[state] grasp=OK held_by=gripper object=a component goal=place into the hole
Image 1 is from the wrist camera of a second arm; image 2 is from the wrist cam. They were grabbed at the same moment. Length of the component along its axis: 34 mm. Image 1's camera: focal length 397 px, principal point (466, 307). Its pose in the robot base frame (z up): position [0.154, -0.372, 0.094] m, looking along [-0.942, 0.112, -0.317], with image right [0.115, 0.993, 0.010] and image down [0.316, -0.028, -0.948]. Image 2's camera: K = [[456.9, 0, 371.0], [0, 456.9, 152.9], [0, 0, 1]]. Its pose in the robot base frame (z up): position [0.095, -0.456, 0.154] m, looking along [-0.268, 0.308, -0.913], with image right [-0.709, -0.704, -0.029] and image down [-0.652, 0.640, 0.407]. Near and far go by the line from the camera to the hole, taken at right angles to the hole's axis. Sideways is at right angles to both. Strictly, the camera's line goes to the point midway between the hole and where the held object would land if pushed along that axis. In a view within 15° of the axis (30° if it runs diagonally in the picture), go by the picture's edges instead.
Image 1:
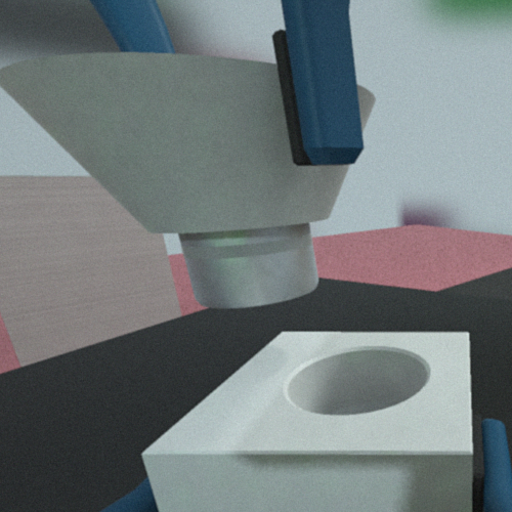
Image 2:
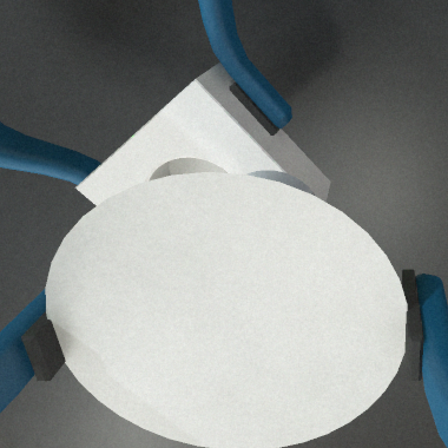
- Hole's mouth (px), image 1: (359, 374)
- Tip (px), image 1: (261, 292)
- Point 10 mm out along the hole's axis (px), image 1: (355, 323)
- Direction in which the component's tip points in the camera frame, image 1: [0.05, 0.95, 0.30]
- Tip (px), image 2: (271, 213)
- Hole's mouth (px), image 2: (195, 204)
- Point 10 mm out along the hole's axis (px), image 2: (178, 226)
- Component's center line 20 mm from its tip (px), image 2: (252, 272)
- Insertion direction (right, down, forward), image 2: [0.03, -0.41, 0.91]
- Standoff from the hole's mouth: 13 mm
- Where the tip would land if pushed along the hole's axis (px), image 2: (283, 185)
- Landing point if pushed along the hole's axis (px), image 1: (271, 352)

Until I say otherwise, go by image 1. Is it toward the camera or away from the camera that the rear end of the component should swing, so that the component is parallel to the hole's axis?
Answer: Toward

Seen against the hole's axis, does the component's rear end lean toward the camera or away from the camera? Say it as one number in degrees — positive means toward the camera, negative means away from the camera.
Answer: -2

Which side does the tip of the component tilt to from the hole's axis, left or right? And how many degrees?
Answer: 2 degrees right

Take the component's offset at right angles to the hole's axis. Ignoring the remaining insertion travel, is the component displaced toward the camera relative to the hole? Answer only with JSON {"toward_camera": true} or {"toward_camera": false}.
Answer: {"toward_camera": false}

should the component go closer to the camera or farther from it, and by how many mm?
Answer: closer to the camera, 17 mm

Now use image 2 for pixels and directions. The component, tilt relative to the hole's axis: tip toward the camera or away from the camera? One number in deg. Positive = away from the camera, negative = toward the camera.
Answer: 3
